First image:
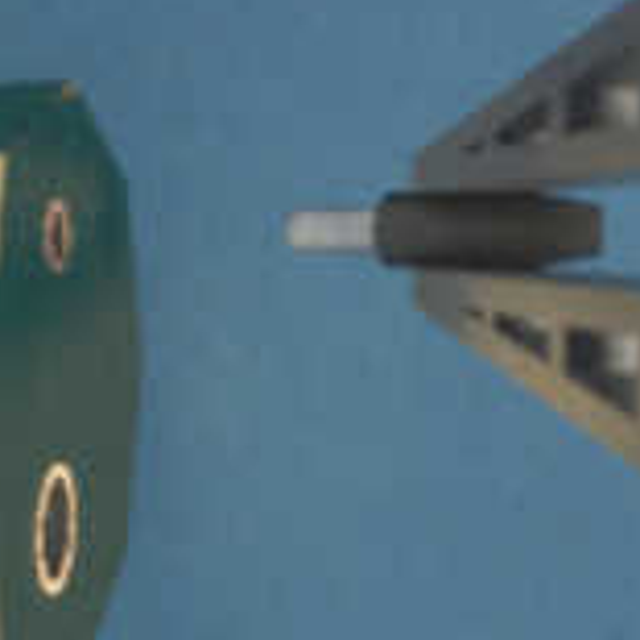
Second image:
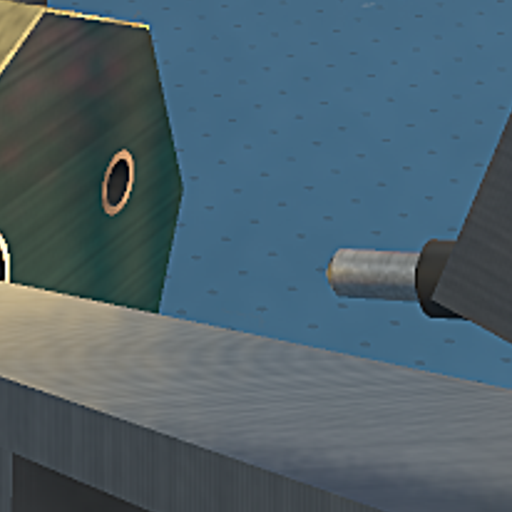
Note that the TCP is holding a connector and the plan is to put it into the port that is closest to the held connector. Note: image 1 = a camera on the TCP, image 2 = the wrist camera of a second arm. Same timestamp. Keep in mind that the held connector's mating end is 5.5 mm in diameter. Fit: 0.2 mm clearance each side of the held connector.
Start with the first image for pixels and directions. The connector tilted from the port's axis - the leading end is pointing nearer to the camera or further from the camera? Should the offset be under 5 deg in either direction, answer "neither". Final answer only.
Further
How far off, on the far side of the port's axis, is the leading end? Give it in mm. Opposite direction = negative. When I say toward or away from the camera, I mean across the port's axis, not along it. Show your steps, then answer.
The first image: leading end at (294, 230), port at (57, 236)
The second image: leading end at (334, 272), port at (117, 182)
Let g be the gap along the axis, d the offset away from the first image's camera, and s the offset downward in the first image
s ≈ -0.7 mm
In the first image it looks 26.8 mm out along the axis: 0.96 g + 0.28 d = 26.8
In the second image it looks 4.3 mm across the axis (down is positive): 0.88 d + 0.48 s = 4.3
Solving: g = 26.4 mm, d = 5.3 mm
So: 5.3
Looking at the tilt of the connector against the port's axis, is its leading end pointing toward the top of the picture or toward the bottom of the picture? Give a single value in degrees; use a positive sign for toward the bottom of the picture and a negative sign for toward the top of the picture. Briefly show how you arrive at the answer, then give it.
Leading end at (294, 230)
30 mm back along its center line: (553, 230)
If it were straight, that would be at (555, 230)
The difference has a component of 0.3 px toward the bottom of the picture
At about 8.96 px/mm, that's 0.3 / 8.96 = 0.0 mm
Its rear end leans asin(0.0 / 30) = 0° that way
So: 0
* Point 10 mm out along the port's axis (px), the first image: (144, 236)
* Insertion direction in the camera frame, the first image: [-1.00, 0.00, 0.06]
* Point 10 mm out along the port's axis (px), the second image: (196, 201)
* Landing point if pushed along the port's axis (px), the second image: (120, 219)
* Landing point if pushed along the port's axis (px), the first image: (70, 230)
